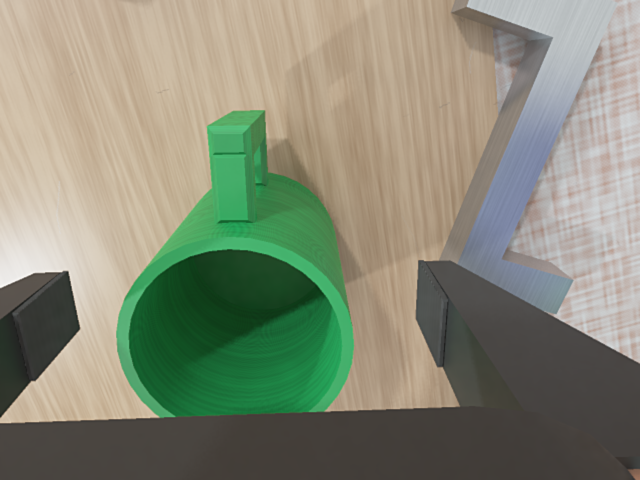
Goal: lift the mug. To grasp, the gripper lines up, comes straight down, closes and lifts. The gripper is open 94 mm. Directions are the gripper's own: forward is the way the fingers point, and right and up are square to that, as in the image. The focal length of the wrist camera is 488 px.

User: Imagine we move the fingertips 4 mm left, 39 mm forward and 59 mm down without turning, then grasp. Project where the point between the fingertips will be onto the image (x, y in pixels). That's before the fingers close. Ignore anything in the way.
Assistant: [257, 388]

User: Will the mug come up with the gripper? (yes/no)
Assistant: no
